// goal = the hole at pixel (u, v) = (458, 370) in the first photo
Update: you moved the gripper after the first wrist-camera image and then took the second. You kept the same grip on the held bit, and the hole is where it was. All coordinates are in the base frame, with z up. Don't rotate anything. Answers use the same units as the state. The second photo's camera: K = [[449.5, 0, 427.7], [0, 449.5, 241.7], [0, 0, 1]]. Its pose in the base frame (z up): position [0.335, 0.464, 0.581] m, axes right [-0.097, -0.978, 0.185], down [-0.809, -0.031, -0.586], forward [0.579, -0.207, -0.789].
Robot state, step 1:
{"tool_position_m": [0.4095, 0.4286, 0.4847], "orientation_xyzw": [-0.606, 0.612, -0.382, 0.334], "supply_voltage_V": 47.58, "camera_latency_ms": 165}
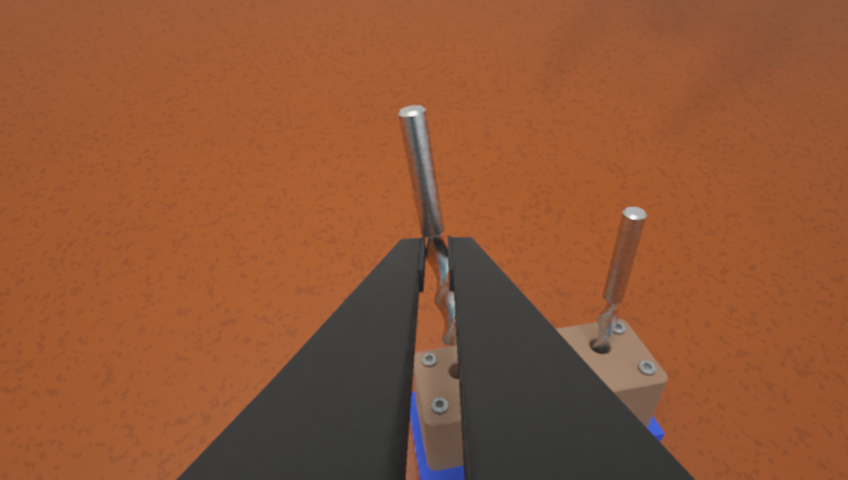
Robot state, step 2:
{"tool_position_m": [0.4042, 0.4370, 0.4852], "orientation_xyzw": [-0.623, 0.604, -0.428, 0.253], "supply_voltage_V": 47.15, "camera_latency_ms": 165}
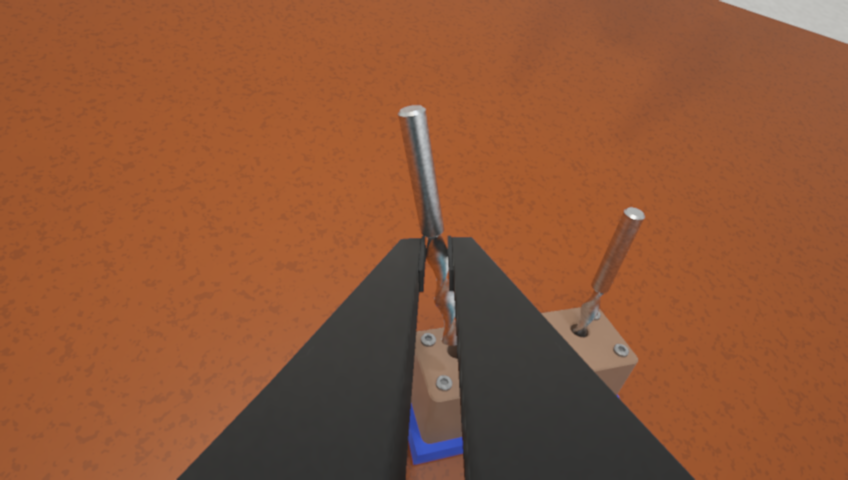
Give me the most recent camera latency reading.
165 ms
